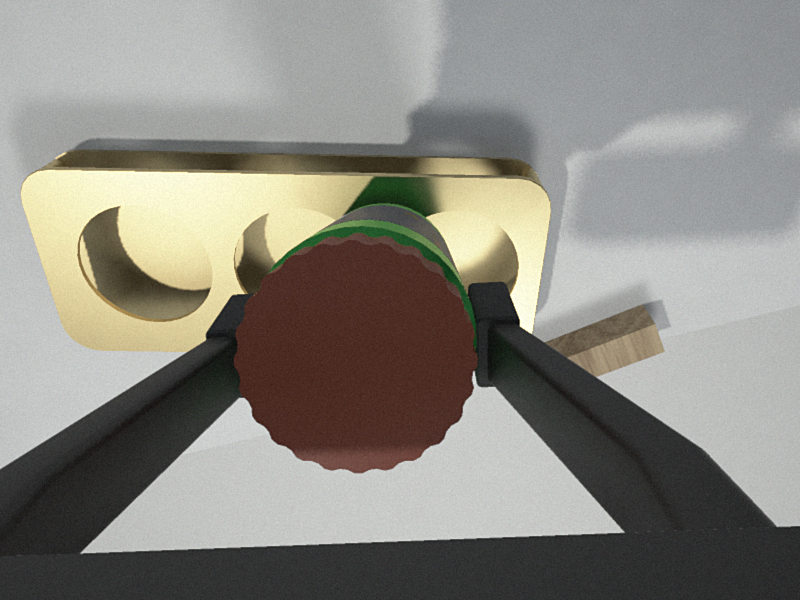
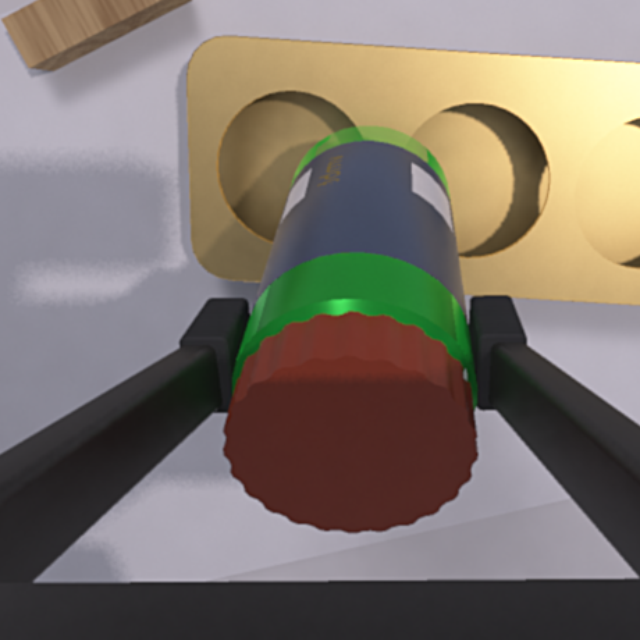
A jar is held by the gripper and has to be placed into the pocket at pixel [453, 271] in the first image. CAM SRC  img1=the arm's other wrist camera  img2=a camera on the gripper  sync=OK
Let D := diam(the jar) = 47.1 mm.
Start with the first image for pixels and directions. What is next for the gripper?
Tilt the jar's tail end 19 degrees further from the camera, pivoting on its leading end. Move the jar 24.5 mm to the right and 7.6 mm further from the camera. Then guide it straight in.

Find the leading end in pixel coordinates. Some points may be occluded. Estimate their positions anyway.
[384, 271]

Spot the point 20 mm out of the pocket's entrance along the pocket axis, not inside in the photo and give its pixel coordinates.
[457, 299]

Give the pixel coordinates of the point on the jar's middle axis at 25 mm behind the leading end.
[380, 284]

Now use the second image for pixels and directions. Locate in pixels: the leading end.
[370, 199]

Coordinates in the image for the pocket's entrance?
[293, 171]

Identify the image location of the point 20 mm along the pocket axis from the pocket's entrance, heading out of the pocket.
[282, 177]

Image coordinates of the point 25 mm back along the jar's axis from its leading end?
[367, 241]

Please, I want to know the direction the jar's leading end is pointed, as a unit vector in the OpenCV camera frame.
[0.00, -0.58, 0.82]

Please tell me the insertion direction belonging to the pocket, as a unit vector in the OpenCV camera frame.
[0.00, -0.28, 0.96]

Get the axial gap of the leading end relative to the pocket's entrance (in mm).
11.4

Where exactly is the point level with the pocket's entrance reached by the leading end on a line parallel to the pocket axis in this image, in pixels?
[372, 195]

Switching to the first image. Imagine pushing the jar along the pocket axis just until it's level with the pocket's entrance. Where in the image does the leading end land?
[385, 256]
